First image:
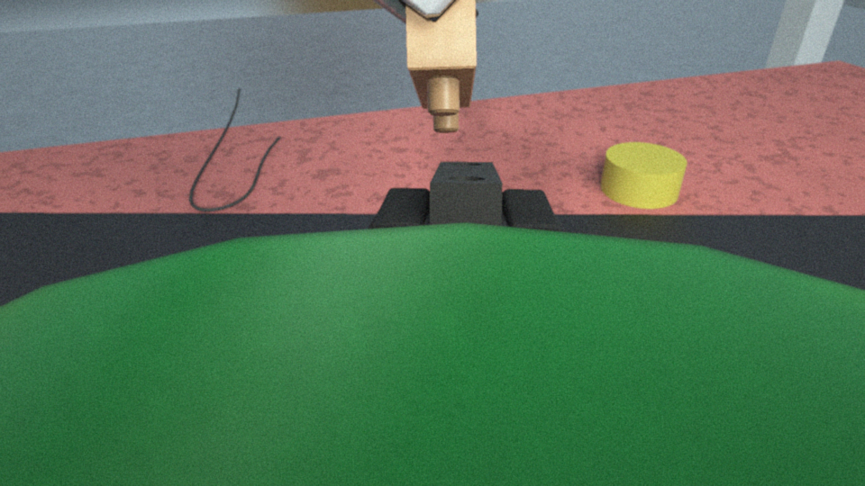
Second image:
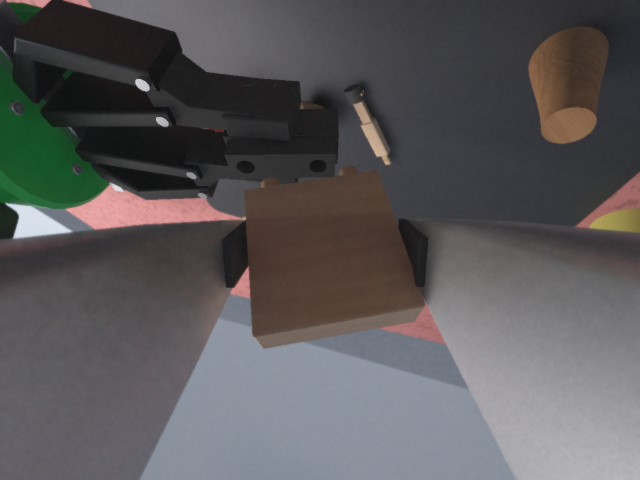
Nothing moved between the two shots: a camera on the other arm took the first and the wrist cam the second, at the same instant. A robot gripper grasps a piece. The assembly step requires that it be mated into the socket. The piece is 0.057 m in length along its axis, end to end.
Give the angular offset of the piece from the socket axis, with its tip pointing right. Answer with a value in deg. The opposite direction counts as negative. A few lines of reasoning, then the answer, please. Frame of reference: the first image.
Tip at [445, 123]
20 mm back along its center line: [443, 38]
If it were straight, that would be at [445, 35]
The difference has a component of 2.8 px left
At about 4.29 px/mm, that's 2.8 / 4.29 = 0.7 mm
Its rear end leans asin(0.7 / 20) = 2° that way, so its tip points right
Answer: 2
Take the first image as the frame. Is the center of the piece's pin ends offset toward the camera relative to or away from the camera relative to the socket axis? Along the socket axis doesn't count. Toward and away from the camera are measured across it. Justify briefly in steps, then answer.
The first image: tip at [445, 123], socket at [466, 170]
The second image: tip at [309, 176], socket at [281, 166]
Let g be the gap along the axis, d the offset away from the first image's camera, and s the offset to the right in the first image
s ≈ -5.0 mm
In the first image it looks 11.0 mm out along the axis: 0.99 g + 0.11 d = 11.0
In the second image it looks 10.3 mm across the axis (right is positive): 0.98 d + 0.19 s = 10.3
Solving: g = 9.8 mm, d = 11.5 mm
Answer: away
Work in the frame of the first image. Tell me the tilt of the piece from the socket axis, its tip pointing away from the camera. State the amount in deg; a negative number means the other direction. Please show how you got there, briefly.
Tip at [445, 123]
20 mm back along its center line: [443, 38]
If it were straight, that would be at [445, 35]
The difference has a component of 1.8 px away from the camera
At about 0.54 px/mm, that's 1.8 / 0.54 = 3.3 mm
Its rear end leans asin(3.3 / 20) = 9° that way, so its tip points toward the camera
Answer: -9
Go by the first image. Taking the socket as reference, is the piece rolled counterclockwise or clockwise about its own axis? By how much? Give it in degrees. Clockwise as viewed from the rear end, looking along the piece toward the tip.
counterclockwise, 1°
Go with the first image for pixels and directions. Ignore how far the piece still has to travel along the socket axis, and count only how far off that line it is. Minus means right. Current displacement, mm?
5.0 mm
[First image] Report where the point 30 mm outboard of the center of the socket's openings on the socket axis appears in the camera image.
[468, 27]
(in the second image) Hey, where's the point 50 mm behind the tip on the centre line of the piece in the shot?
[335, 304]
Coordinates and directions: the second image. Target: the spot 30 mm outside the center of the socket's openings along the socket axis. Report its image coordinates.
[277, 231]
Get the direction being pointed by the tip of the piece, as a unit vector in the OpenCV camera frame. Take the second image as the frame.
[-0.17, -0.84, 0.52]
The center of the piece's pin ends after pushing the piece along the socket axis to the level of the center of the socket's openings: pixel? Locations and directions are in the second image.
[309, 156]
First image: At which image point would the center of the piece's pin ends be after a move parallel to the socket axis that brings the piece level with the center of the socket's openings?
[444, 165]
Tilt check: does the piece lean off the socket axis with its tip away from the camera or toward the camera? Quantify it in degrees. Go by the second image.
away, 3°
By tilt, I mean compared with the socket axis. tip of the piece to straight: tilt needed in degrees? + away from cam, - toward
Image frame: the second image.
-3°
